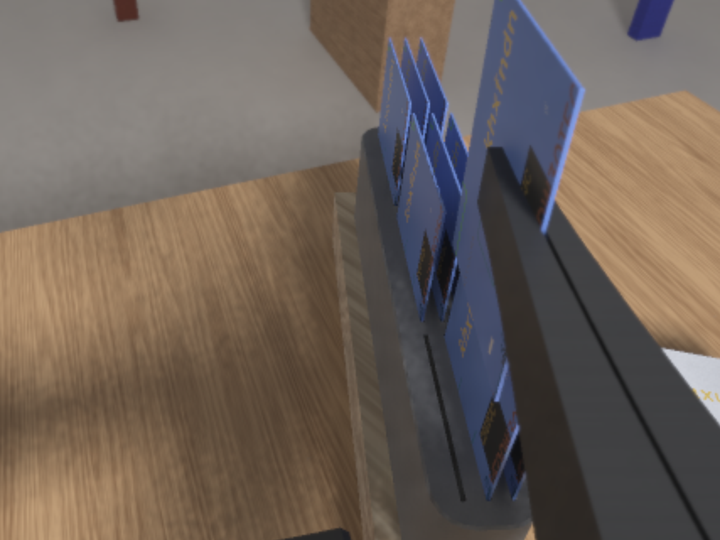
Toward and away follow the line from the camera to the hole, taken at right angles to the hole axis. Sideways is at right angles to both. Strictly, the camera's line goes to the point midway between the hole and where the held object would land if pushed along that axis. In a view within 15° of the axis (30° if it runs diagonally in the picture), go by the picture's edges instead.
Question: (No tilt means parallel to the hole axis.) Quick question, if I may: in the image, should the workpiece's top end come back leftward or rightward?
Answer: It should come back 2° rightward.
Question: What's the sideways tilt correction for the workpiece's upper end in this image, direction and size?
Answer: Right, 2°
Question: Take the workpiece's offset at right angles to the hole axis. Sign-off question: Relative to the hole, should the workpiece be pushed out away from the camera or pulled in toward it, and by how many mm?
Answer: In toward the camera, 3.9 mm
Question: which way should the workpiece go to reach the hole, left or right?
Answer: left
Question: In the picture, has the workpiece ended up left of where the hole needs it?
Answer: No
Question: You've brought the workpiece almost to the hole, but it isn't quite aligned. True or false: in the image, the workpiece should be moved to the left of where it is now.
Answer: True
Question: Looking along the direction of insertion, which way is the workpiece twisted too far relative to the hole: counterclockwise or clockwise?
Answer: clockwise
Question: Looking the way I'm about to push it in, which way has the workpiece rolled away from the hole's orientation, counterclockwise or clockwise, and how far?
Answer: Clockwise, 3°.
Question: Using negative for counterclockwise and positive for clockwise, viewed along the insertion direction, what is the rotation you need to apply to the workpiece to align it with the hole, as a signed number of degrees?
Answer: -3°
